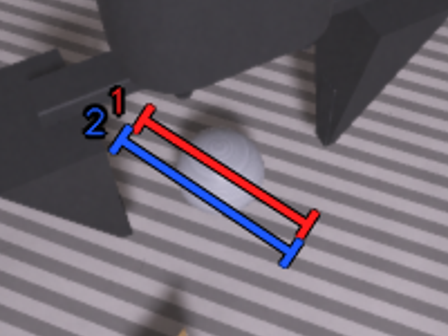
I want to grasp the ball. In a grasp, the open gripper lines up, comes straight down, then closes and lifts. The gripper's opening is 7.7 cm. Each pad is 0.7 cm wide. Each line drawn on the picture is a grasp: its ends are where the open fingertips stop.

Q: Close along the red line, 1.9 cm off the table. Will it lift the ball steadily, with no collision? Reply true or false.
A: true
